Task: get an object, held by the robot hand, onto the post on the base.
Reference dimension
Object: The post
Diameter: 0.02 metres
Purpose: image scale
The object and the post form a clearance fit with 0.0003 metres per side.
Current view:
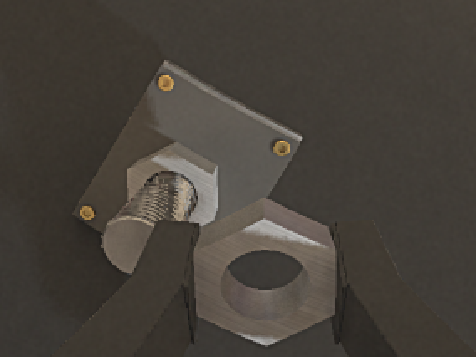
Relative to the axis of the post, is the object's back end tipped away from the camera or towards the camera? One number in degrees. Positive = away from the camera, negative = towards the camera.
0
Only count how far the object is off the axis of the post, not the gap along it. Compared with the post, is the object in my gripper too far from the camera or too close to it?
It's too close to the camera.
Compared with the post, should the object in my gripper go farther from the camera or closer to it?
It should go farther from the camera.
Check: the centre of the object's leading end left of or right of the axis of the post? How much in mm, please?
Right, 33.5 mm
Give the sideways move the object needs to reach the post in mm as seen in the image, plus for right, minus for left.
-33.5 mm
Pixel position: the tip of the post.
(134, 247)
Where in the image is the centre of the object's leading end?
(265, 258)
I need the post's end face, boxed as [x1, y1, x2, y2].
[102, 218, 167, 275]
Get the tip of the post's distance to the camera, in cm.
14.6 cm
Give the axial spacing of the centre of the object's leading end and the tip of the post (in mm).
2.2 mm
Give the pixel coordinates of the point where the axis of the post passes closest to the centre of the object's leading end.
(132, 250)
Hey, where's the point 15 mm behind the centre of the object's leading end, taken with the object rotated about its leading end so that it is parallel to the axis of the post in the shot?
(265, 283)
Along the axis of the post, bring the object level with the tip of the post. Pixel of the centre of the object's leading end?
(265, 255)
